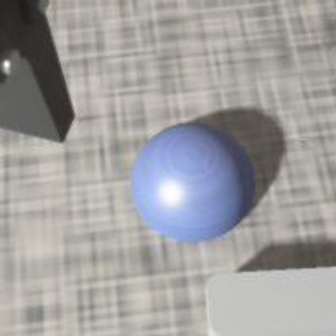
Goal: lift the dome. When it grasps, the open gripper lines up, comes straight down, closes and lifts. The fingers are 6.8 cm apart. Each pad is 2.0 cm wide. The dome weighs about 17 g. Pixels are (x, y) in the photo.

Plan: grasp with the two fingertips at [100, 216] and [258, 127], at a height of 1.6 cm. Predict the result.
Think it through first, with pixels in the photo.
Way in: clear.
The fingers overlap it by 0.8 cm from their tips.
They meet a corner or a slope.
That's too steep for friction to hold.
Answer: It slips out of the fingers as they lift.
